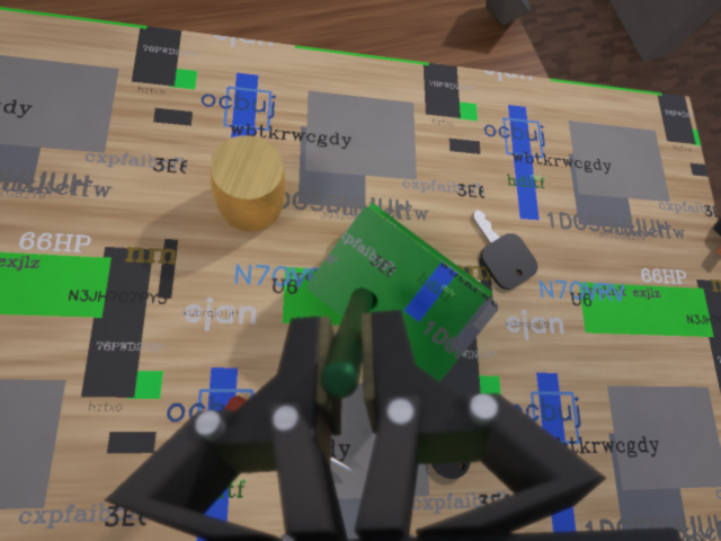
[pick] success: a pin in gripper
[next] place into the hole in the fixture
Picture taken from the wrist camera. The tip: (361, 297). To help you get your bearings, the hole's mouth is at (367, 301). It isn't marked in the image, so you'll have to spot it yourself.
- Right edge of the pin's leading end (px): (369, 297)
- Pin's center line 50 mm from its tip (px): (348, 345)
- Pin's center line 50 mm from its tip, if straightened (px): (338, 328)
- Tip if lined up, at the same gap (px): (358, 316)
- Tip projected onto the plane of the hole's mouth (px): (371, 285)

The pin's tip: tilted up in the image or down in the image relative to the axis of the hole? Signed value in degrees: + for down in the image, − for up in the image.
-4

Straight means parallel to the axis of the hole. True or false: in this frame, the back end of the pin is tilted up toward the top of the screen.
False

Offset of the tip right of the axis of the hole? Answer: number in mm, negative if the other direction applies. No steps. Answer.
1.3

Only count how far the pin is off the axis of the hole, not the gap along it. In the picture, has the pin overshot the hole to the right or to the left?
It has overshot to the right.

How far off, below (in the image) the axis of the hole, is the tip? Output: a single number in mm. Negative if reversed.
-6.5

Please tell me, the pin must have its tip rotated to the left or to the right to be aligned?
To the right.
